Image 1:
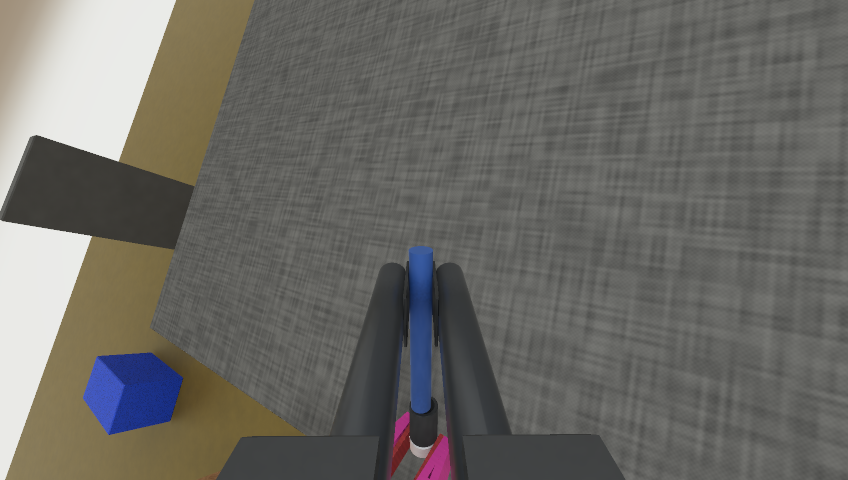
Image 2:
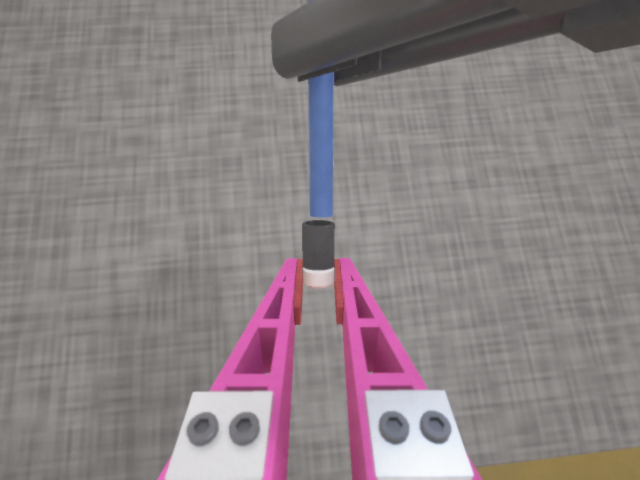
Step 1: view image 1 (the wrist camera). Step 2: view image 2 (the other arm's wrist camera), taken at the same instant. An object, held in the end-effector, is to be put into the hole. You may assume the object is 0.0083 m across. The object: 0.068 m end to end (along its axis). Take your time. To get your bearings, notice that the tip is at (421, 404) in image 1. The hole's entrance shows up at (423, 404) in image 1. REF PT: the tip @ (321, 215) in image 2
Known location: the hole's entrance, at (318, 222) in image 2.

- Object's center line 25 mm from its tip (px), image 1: (420, 354)
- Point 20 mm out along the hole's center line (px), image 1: (423, 366)
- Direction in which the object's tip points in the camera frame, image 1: [0.00, 0.95, 0.32]
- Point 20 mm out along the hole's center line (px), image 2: (318, 167)
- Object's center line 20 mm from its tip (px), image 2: (321, 158)
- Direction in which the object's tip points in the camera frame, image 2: [0.00, 0.97, 0.25]
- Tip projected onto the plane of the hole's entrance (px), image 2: (321, 224)
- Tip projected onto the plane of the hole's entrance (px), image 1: (421, 411)

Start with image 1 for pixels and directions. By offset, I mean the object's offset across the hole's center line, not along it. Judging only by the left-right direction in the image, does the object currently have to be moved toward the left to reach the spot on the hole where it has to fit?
No

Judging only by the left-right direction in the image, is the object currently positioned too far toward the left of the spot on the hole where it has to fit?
Yes

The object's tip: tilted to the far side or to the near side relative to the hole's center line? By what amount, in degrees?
0.0°

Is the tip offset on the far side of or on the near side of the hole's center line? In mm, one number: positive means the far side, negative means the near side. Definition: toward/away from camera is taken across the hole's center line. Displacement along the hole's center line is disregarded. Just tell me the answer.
-3.3

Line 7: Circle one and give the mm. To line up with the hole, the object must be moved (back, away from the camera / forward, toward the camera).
Back, away from the camera, 3.3 mm
